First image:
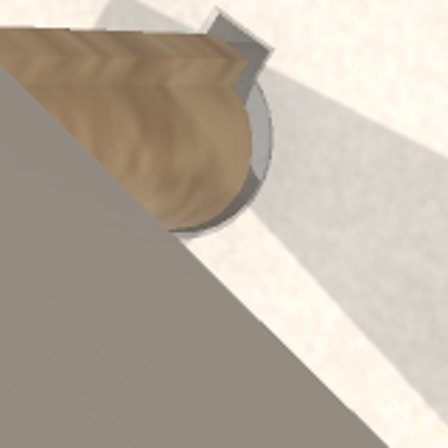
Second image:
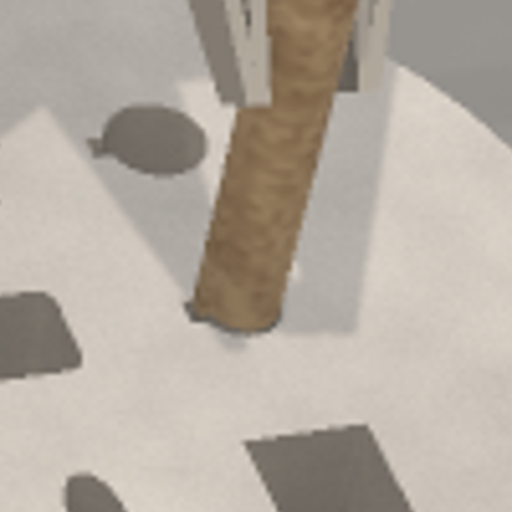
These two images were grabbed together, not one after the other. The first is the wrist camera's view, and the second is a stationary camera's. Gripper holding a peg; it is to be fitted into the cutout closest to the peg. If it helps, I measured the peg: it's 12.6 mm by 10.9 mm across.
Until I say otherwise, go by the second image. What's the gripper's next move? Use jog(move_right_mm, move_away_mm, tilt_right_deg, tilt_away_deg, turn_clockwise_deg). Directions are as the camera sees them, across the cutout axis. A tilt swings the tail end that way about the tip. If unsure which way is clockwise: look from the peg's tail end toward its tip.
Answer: jog(-0.4, -0.2, 0, 0, 0)
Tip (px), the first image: [172, 141]
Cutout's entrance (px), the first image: [177, 135]
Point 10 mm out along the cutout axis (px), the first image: [99, 138]
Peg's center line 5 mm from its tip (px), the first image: [135, 143]
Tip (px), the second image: [242, 302]
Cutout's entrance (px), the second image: [239, 304]
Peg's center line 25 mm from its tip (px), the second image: [274, 173]
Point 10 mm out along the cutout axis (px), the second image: [252, 253]
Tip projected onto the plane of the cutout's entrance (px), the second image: [242, 303]
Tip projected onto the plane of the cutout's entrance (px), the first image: [173, 141]
